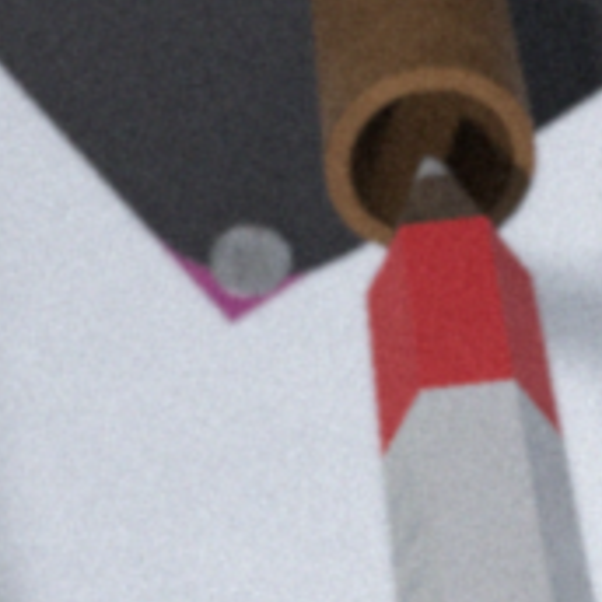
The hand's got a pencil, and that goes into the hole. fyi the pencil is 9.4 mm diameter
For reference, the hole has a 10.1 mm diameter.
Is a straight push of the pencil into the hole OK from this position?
Yes. It's lined up and straight, so guide it straight in.

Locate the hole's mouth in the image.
[431, 164]

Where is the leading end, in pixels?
[430, 165]

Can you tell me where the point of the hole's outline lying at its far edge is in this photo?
[441, 235]

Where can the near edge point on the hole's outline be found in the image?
[420, 89]

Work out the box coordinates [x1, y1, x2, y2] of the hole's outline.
[348, 88, 514, 237]

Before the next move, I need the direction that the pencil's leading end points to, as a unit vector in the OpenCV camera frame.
[-0.01, -0.65, 0.76]

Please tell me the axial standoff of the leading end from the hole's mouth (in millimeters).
0.2

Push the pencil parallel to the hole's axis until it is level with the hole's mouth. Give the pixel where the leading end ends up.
[430, 164]
